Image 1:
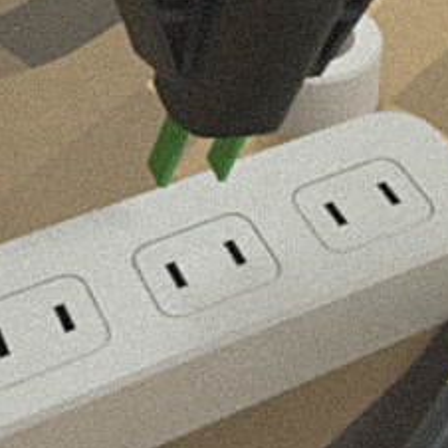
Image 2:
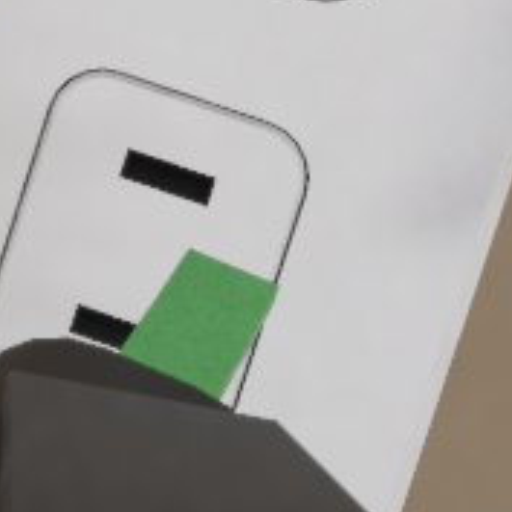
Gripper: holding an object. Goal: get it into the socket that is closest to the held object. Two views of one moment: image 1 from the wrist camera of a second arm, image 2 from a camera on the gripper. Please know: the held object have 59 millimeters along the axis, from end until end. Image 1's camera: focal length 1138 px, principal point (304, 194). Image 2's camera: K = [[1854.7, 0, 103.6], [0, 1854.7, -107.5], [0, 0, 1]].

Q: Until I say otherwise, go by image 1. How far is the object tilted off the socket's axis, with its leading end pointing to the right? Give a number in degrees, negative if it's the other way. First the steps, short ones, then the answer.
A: Leading end at (185, 174)
30 mm back along its center line: (238, 56)
If it were straight, that would be at (174, 49)
The difference has a component of 63.8 px to the right
At about 5.86 px/mm, that's 63.8 / 5.86 = 10.9 mm
Its back end leans asin(10.9 / 30) = 21° that way, so its leading end points to the left
So: -21
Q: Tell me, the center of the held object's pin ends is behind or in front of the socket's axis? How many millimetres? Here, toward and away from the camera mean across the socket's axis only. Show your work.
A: Image 1: leading end at (185, 174), socket at (205, 263)
Image 2: leading end at (209, 351), socket at (142, 255)
Let g be the gap along the axis, d the offset away from image 1's camera, and s the offset to the right in image 1
s ≈ -2.3 mm
In image 1 it looks 17.2 mm out along the axis: 0.65 g + 0.76 d + 0.01 s = 17.2
In image 2 it looks 6.8 mm across the axis (right is positive): 0.98 d - 0.21 s = 6.8
Solving: g = 19.0 mm, d = 6.4 mm
So: behind, 6.4 mm
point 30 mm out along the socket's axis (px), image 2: (89, 361)
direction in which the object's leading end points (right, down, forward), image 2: [0.35, -0.29, 0.89]
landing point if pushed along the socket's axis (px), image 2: (226, 285)
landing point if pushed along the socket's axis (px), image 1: (192, 240)
